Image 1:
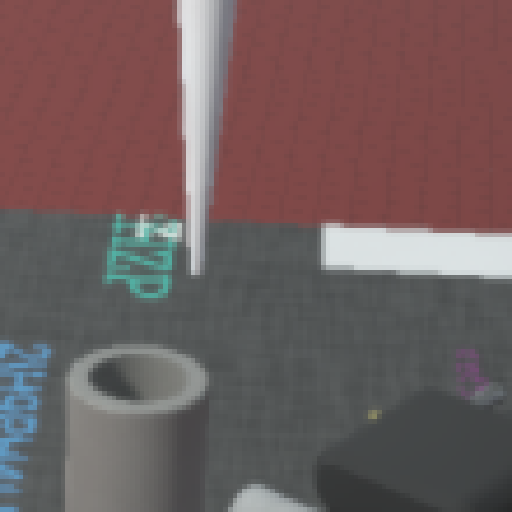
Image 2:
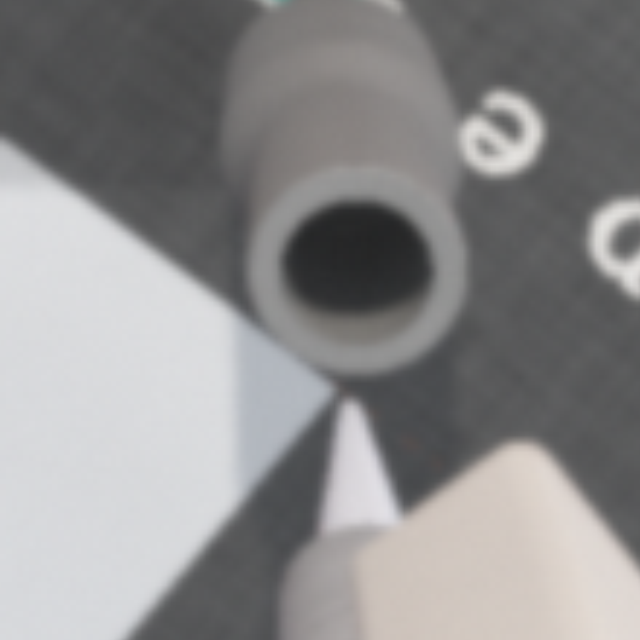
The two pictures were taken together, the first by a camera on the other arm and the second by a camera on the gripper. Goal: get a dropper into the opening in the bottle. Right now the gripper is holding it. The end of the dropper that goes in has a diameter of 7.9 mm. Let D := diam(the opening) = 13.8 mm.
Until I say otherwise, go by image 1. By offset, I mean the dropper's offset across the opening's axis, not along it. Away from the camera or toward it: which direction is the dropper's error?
Away from the camera.

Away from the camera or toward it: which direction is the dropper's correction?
Toward the camera.

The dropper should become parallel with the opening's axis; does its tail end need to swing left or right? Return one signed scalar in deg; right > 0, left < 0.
0
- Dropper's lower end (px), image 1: (196, 271)
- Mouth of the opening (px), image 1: (138, 377)
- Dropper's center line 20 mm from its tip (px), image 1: (202, 135)
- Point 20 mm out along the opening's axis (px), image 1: (143, 245)
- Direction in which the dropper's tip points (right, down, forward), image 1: [0.00, 0.90, 0.43]
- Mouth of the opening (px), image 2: (356, 272)
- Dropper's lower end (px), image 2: (350, 410)
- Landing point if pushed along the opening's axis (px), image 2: (345, 362)
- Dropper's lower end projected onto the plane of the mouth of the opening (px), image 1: (192, 365)
